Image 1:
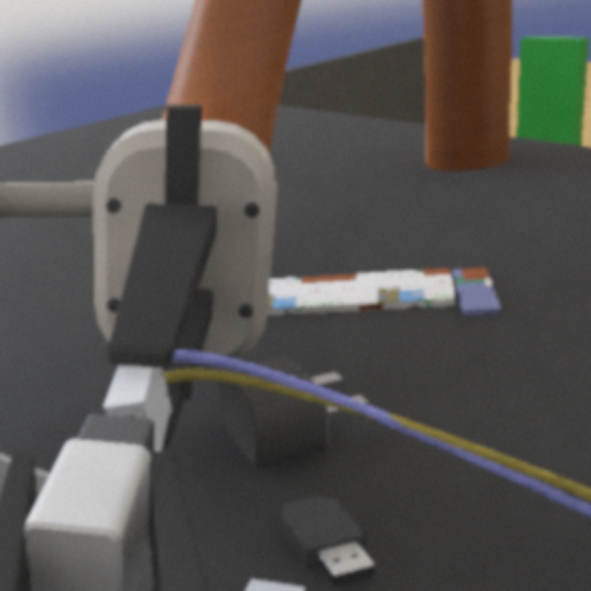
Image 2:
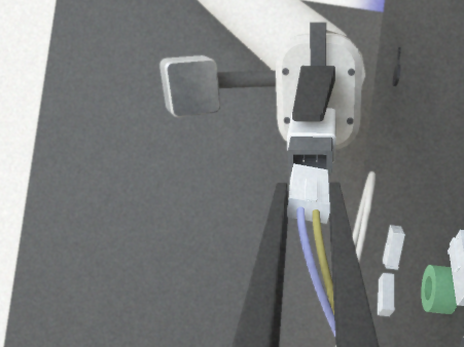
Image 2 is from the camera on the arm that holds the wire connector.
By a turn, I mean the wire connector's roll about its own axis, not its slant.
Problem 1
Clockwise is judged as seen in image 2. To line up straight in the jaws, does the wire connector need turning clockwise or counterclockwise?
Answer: counterclockwise
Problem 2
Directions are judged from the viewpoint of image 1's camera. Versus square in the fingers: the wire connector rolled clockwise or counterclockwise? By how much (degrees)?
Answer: 13° counterclockwise
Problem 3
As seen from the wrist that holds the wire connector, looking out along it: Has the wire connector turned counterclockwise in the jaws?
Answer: no
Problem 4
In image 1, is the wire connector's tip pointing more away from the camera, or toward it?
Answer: toward
